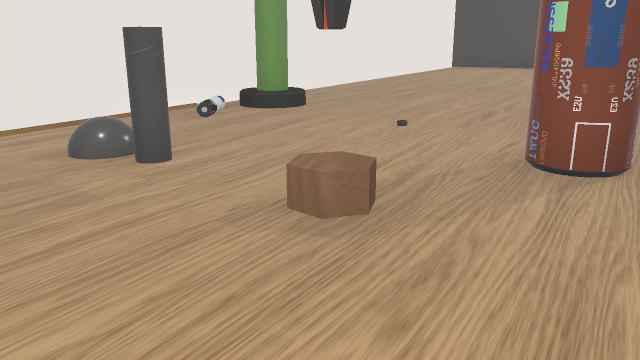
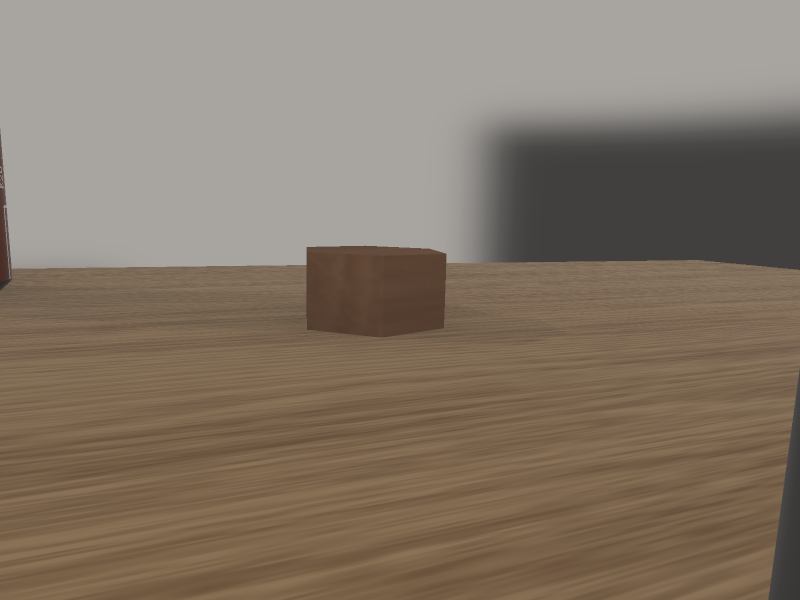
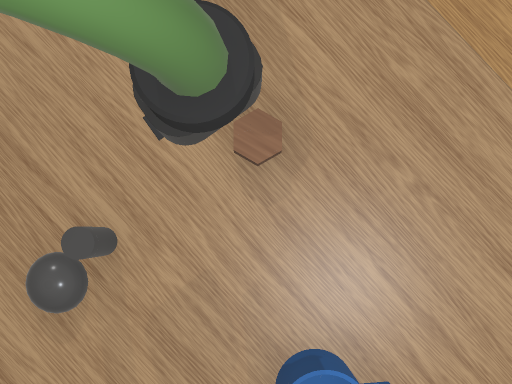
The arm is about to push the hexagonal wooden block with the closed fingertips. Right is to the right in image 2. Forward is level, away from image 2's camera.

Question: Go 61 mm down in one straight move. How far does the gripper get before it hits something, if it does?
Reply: All the way
